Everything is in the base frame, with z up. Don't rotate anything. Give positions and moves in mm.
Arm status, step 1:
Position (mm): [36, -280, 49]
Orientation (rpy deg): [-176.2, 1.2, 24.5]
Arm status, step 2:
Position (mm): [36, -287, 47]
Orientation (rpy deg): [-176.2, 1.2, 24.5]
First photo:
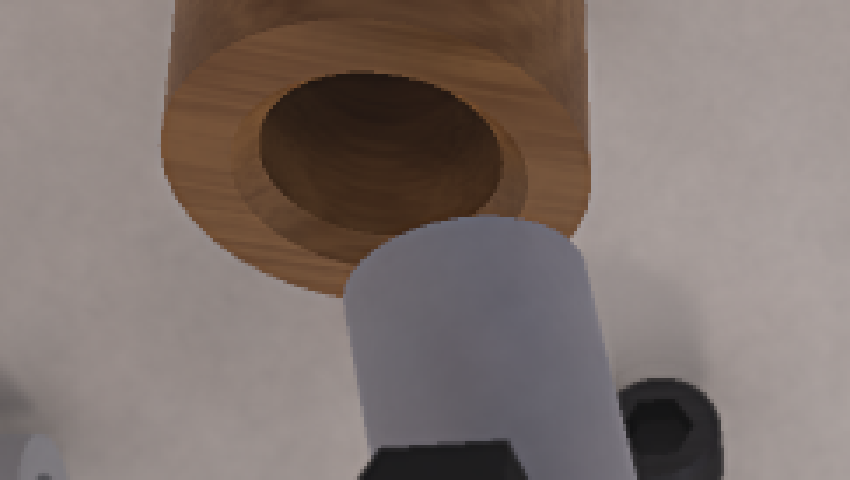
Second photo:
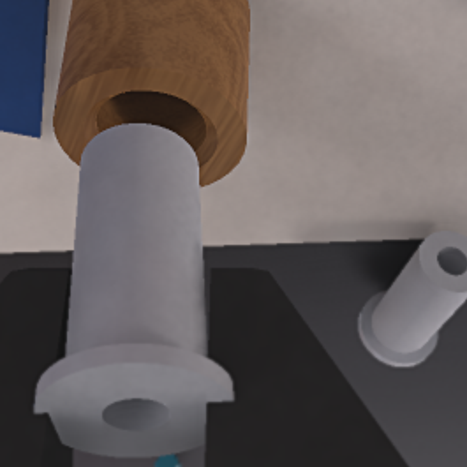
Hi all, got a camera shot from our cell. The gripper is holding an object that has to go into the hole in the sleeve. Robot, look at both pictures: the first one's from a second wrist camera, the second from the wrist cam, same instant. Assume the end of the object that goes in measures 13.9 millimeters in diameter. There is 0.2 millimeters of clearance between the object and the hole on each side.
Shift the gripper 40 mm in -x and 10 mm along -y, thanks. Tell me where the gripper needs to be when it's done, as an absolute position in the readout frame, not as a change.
[-4, -297, 47]
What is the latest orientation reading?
[-176.2, 1.2, 24.5]
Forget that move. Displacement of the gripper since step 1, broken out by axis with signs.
[0, -7, -2]
